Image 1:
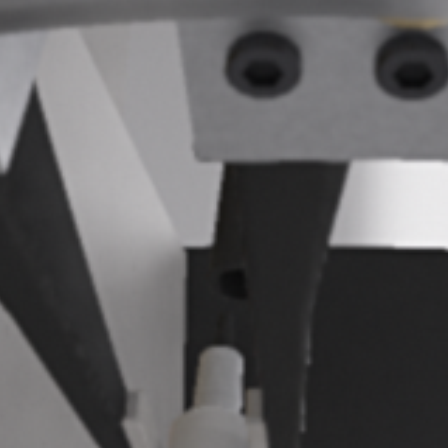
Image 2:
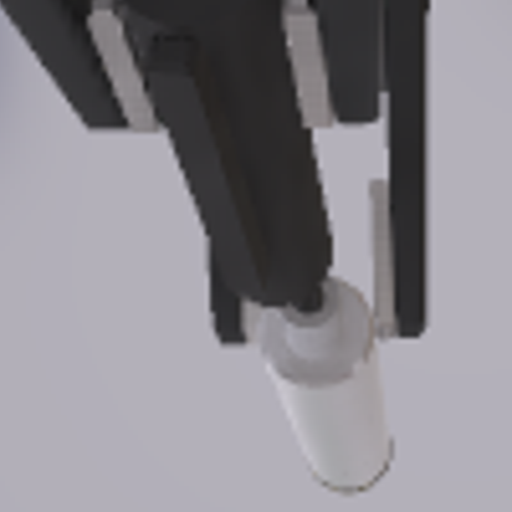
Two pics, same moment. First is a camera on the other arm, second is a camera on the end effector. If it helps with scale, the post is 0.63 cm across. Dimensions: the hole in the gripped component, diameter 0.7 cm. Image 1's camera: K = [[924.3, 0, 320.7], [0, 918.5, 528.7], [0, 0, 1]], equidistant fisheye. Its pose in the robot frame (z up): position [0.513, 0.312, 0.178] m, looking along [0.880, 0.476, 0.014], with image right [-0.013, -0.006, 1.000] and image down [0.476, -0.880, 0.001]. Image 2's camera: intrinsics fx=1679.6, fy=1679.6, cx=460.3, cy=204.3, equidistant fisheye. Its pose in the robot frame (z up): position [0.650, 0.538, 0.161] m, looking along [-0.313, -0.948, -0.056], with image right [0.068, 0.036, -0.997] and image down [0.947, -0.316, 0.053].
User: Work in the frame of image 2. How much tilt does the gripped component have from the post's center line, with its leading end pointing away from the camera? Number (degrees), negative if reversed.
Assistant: -4.1
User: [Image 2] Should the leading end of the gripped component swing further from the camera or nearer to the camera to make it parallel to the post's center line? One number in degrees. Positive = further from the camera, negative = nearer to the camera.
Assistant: 4.1
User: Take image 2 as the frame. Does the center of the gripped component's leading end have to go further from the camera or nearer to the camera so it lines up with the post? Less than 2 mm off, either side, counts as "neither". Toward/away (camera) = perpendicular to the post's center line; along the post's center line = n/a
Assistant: neither
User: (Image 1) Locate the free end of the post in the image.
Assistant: [225, 317]
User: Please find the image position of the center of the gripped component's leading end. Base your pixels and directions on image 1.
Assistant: [240, 285]
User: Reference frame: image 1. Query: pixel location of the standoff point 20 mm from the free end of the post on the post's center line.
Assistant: [235, 221]
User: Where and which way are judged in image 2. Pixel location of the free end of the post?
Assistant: [301, 274]
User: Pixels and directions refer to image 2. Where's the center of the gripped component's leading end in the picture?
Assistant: [276, 253]
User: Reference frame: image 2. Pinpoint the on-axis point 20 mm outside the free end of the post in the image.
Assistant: [282, 201]
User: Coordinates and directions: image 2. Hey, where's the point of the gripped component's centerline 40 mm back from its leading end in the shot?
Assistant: [211, 24]
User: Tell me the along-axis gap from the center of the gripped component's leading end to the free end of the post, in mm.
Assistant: 6 mm
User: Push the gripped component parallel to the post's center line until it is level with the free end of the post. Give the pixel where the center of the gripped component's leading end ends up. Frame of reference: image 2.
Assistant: [282, 273]
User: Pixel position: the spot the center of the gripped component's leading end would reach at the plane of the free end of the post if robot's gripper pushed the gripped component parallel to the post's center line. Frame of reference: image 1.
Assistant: [237, 316]
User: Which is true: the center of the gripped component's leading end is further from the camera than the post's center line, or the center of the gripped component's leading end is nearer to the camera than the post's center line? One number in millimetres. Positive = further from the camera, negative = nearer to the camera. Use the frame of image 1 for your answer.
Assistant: 0
